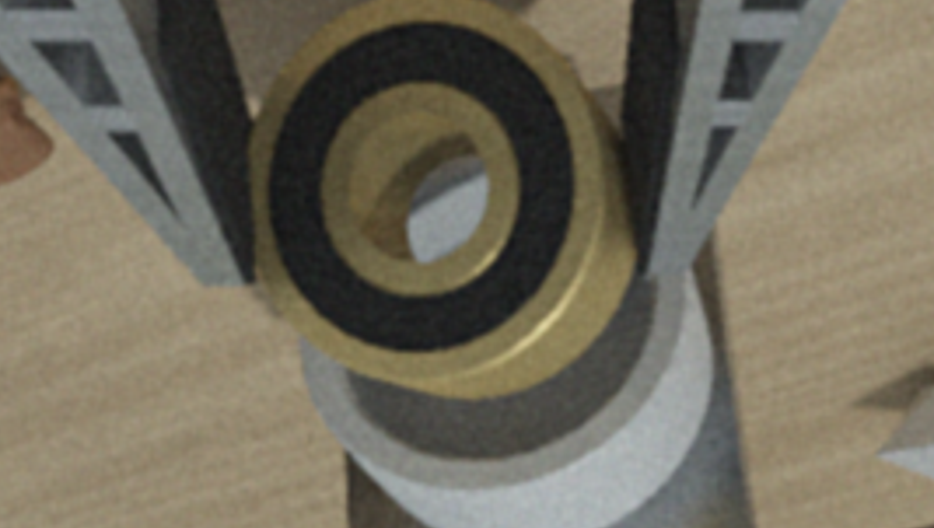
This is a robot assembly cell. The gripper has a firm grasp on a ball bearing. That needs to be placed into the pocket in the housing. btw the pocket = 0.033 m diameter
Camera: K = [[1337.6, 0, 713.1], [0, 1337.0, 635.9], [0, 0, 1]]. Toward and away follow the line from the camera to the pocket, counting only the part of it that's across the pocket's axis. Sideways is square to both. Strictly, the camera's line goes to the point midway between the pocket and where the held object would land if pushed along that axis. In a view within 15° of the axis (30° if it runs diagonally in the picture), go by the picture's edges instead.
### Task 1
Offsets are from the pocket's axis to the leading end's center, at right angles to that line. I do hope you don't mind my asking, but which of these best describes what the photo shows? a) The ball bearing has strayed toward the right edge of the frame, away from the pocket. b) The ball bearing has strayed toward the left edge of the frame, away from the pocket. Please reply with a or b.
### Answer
a

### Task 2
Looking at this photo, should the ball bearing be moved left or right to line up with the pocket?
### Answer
It should be moved left.

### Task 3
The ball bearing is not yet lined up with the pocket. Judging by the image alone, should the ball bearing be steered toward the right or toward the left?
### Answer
Toward the left

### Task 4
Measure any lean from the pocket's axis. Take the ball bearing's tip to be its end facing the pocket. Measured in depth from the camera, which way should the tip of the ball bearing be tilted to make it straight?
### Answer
Toward the camera

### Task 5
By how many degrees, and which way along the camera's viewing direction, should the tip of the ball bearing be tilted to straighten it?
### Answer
16° toward the camera

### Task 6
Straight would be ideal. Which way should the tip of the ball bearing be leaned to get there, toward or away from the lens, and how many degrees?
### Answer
Toward the lens, 16°

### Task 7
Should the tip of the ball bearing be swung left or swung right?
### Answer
It should be swung left.

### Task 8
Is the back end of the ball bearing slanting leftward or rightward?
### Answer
It slants leftward.

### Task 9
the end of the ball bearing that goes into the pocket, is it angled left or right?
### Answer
right
